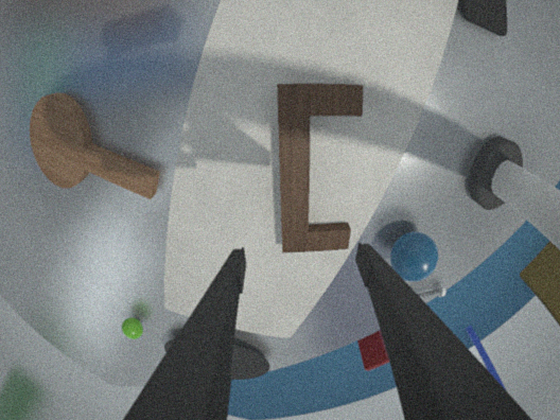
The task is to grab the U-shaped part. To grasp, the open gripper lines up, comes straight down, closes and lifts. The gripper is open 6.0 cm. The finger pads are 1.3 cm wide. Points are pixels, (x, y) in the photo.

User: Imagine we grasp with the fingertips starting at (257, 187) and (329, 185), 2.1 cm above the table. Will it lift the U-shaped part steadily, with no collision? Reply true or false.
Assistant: false
